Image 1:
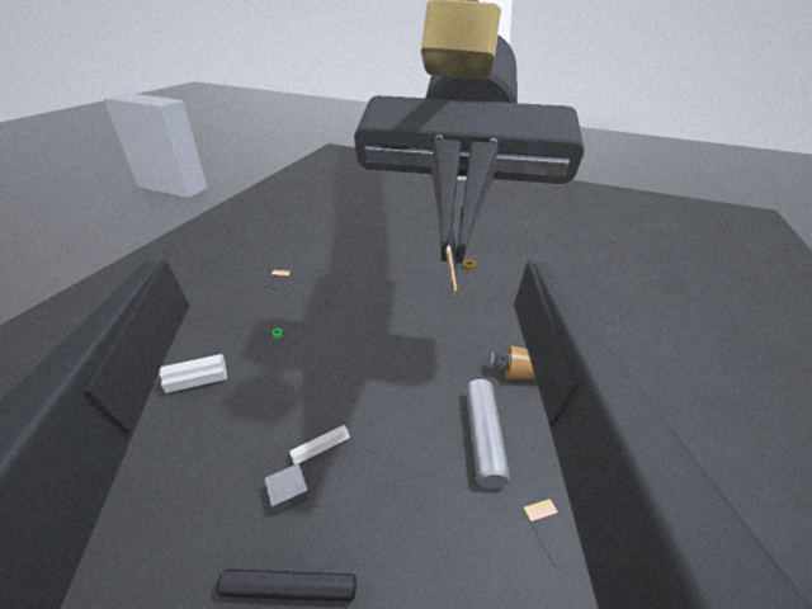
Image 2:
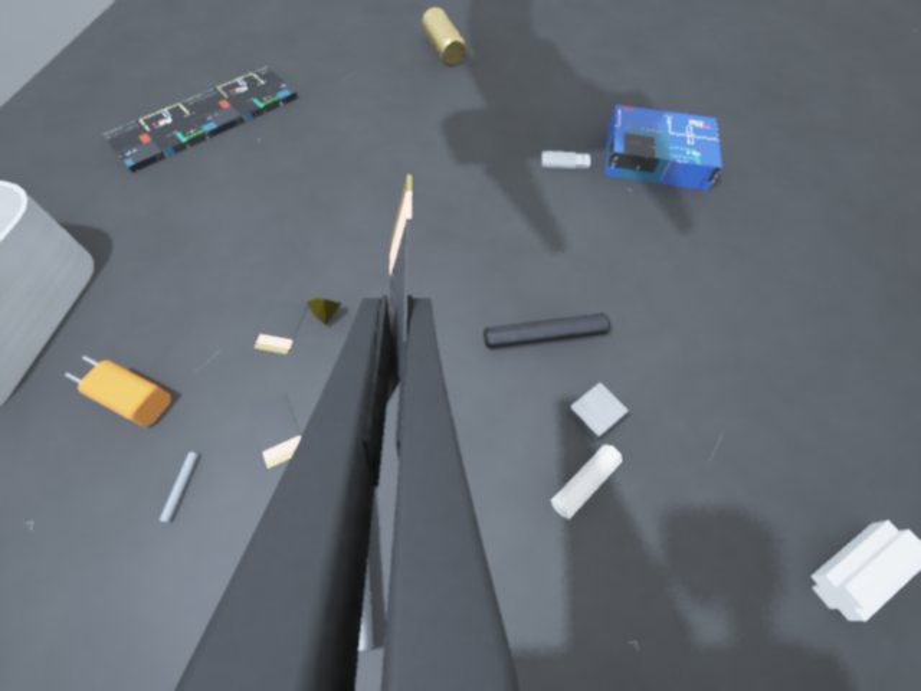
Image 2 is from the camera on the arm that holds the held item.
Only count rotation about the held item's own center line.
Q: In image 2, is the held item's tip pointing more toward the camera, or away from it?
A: away
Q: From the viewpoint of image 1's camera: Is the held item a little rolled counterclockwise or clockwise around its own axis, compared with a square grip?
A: counterclockwise
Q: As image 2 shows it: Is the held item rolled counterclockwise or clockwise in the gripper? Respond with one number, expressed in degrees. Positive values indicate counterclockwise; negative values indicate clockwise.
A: -14
